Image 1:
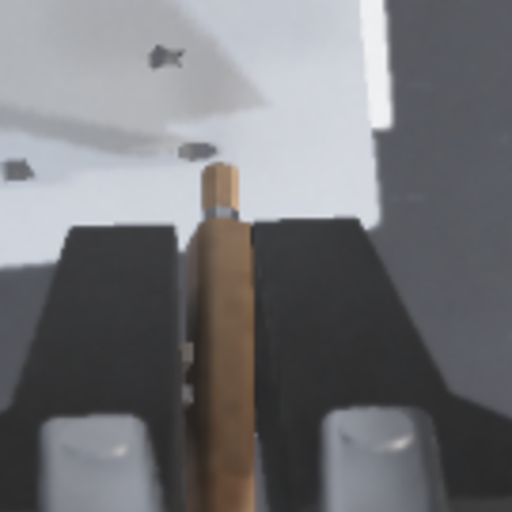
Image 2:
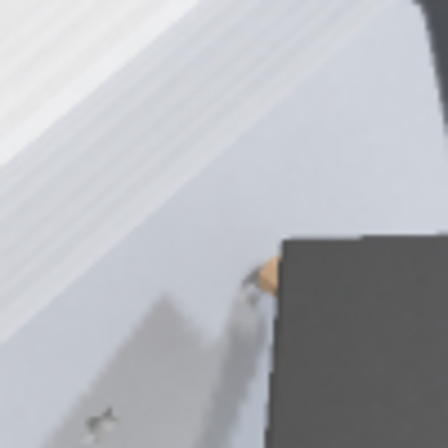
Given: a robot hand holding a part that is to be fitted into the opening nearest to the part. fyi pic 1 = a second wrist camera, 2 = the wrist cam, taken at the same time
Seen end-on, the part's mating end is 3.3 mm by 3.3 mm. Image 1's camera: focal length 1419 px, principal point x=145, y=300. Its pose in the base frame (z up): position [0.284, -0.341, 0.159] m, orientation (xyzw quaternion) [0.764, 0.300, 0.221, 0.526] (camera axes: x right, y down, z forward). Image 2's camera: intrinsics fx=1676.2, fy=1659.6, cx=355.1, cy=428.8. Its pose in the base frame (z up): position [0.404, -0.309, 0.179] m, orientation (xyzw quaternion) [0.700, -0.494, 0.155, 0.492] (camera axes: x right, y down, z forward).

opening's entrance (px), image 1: x=196, y=151
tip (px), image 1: x=220, y=169
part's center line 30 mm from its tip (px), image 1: x=217, y=480
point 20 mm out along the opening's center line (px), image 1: x=203, y=351
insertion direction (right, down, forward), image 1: [-0.02, -0.94, 0.35]
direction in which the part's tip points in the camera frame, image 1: [0.02, -0.95, 0.31]
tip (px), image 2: x=272, y=271
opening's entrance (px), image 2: x=254, y=287
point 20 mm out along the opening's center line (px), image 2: x=423, y=410
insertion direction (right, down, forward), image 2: [-0.70, -0.54, 0.47]
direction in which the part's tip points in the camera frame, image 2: [-0.73, -0.54, 0.42]
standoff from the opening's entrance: 1.4 mm
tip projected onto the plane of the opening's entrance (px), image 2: x=260, y=263
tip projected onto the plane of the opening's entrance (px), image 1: x=219, y=155
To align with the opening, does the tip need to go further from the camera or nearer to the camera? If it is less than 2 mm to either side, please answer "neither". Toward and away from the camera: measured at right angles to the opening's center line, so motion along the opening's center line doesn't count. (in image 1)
neither
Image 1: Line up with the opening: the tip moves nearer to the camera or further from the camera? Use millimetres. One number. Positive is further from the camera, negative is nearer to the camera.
-1.1
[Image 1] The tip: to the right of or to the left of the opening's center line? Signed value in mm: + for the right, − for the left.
2.2
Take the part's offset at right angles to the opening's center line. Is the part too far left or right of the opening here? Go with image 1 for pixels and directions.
right
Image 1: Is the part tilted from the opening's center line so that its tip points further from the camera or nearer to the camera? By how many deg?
nearer, 2.1°
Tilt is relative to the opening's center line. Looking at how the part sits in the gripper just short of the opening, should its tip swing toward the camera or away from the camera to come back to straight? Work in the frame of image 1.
Its tip should swing 2.1° away from the camera.
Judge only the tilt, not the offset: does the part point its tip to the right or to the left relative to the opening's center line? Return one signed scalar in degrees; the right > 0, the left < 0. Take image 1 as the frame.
2.7
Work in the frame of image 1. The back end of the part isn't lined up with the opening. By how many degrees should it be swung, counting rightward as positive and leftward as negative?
+2.7°
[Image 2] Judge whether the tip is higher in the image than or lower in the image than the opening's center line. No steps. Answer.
higher
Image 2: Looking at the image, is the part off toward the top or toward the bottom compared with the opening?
It's off toward the top of the image.
